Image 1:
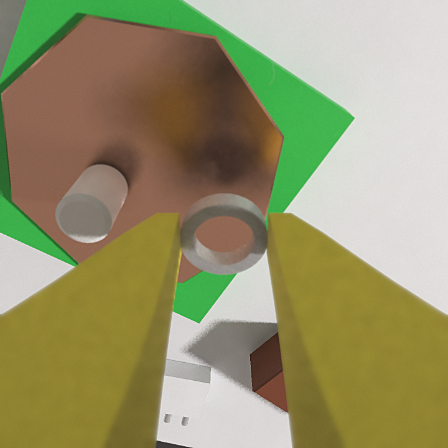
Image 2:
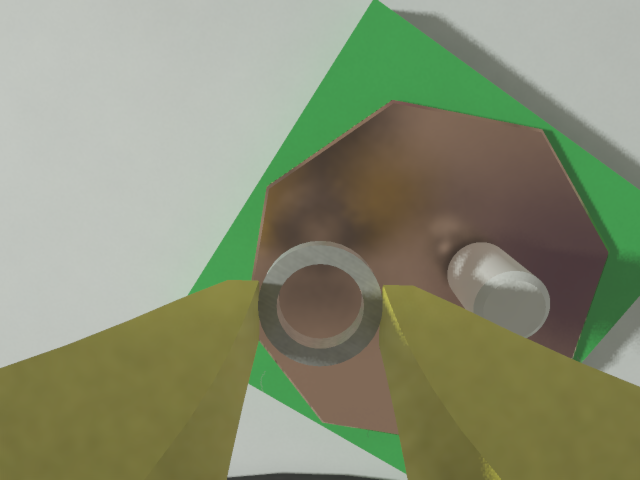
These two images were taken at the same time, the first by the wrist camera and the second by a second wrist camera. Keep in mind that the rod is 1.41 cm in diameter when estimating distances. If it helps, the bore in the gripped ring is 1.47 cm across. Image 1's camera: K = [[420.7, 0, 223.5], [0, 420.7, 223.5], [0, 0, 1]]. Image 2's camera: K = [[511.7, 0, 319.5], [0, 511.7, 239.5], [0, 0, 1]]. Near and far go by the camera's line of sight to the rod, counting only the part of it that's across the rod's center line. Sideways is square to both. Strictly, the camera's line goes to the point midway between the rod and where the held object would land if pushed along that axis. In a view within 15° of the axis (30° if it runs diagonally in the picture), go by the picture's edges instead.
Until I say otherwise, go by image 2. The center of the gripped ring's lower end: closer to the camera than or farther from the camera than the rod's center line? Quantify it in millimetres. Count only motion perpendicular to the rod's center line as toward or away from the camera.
Closer, 18.4 mm
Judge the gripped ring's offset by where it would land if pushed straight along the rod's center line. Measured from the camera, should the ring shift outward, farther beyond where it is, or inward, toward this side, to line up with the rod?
Outward
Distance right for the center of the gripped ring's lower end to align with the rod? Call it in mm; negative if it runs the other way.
30.2
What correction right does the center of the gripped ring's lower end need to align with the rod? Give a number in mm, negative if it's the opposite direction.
30.2
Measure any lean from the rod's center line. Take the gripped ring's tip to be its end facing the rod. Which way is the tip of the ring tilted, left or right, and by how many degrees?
Left, 3 degrees
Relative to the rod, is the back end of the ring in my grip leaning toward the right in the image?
Yes
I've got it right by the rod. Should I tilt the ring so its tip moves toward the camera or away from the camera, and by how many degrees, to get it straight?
Tip toward the camera, 6°
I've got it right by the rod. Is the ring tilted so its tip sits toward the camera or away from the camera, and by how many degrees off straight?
Tip away from the camera, 6°
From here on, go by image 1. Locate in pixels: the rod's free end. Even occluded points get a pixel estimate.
(82, 221)
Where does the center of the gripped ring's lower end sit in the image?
(223, 229)
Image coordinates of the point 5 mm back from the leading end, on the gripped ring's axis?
(224, 241)
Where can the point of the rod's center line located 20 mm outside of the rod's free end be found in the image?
(53, 267)
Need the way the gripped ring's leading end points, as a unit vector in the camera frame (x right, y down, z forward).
[0.00, -0.57, 0.82]
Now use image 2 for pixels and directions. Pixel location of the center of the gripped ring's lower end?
(320, 298)
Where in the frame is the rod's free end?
(514, 310)
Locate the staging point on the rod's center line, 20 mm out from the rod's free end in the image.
(565, 364)
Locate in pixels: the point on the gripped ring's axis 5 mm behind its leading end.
(320, 306)
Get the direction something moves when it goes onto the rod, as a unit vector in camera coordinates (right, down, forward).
[0.00, -0.26, 0.97]
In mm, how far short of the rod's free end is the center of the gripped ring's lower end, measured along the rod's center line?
1.2 mm
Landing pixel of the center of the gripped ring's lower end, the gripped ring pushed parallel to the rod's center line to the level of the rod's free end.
(320, 296)
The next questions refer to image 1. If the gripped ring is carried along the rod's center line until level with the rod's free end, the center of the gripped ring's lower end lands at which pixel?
(223, 226)
